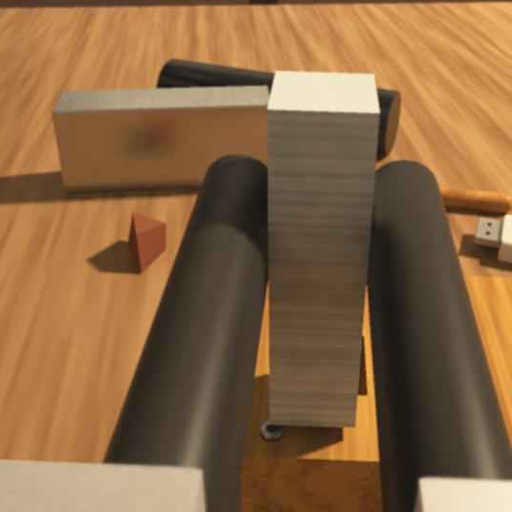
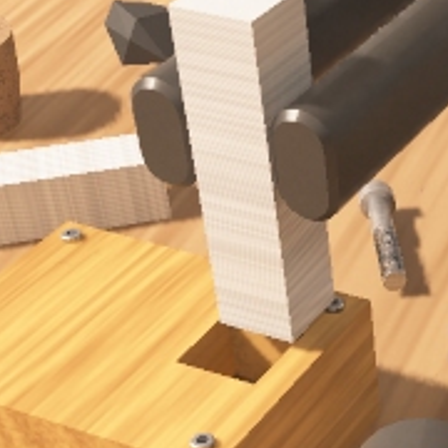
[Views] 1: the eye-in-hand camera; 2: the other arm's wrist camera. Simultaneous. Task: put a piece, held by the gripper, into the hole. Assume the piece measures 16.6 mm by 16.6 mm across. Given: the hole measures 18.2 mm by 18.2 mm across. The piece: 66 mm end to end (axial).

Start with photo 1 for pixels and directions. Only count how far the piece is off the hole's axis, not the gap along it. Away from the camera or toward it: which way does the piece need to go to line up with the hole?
away
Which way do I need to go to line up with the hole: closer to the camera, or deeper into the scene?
Deeper into the scene.
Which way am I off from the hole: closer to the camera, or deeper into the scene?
Closer to the camera.
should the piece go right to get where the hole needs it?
yes
